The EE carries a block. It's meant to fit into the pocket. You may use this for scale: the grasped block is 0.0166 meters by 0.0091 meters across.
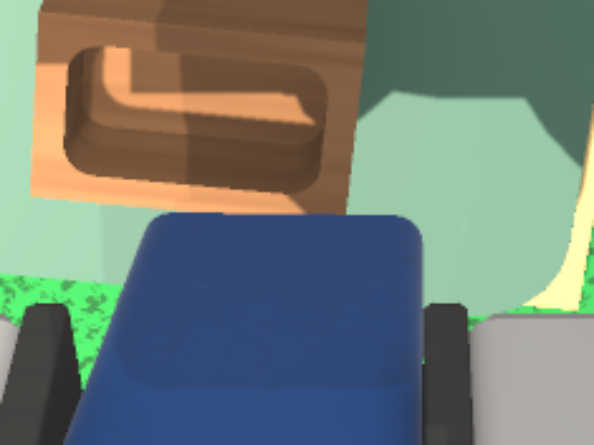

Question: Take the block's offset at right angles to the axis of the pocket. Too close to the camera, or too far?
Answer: Too far.
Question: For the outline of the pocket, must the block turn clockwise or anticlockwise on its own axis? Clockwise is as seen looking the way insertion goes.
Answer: clockwise
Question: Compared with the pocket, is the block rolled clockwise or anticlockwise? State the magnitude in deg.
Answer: anticlockwise, 6°
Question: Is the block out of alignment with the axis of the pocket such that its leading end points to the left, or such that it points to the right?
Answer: right
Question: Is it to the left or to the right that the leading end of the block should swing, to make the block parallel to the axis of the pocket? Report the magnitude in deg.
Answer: left, 3°
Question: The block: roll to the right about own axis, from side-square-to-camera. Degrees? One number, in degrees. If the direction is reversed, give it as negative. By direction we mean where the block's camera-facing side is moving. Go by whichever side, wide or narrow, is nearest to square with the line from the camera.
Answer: -10
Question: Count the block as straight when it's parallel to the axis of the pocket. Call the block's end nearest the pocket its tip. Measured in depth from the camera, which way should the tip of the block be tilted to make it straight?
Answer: Toward the camera
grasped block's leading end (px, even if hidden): [284, 281]
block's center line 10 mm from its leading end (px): [265, 382]
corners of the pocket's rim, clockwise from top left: [68, 42], [331, 68], [317, 197], [61, 173]
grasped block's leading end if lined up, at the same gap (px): [166, 239]
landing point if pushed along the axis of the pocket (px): [298, 159]
